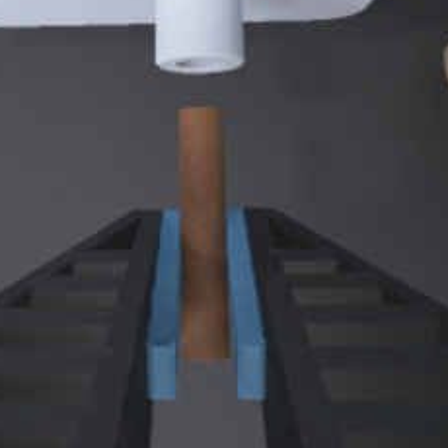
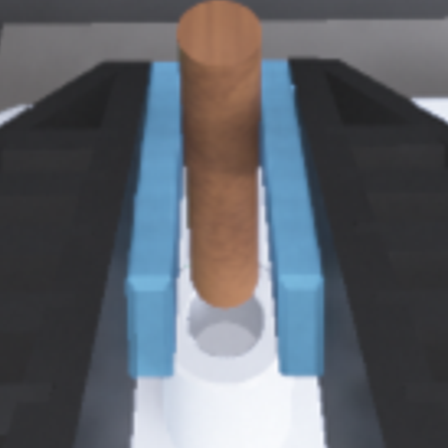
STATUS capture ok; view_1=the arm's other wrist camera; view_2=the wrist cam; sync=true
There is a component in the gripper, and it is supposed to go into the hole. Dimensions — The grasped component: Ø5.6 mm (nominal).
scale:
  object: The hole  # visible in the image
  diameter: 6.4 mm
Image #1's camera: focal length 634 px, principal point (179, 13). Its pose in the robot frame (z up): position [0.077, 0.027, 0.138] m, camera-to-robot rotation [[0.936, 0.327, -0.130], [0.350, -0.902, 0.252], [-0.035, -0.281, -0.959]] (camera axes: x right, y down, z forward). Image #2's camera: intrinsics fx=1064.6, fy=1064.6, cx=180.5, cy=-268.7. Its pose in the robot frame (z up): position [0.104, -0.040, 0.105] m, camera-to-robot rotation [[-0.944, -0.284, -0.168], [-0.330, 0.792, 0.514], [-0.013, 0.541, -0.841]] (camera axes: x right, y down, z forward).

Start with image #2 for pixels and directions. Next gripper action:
It's lined up and straight, so guide it straight in.
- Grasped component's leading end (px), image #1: (200, 110)
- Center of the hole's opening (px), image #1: (200, 65)
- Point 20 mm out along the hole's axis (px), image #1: (203, 226)
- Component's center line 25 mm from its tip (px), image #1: (205, 324)
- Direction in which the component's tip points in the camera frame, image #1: [-0.01, -0.96, 0.28]
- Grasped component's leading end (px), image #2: (224, 273)
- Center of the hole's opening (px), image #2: (225, 316)
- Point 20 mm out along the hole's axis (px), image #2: (221, 168)
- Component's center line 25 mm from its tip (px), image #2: (219, 65)
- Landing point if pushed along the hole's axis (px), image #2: (225, 313)
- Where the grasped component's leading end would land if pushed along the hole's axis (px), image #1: (199, 65)
